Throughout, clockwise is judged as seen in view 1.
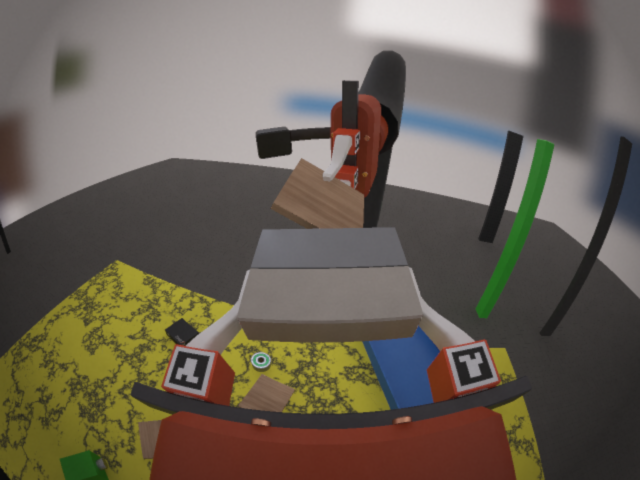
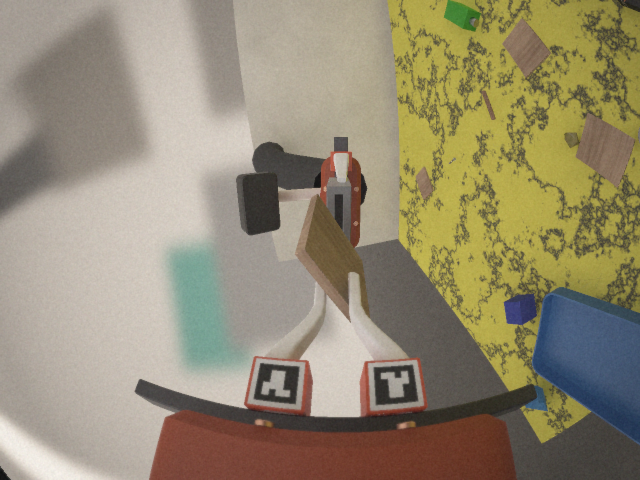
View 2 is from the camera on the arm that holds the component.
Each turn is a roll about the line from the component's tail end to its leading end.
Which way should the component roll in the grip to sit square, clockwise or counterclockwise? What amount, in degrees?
counterclockwise, 31.2 degrees
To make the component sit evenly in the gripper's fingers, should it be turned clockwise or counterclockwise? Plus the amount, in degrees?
counterclockwise, 31.2 degrees
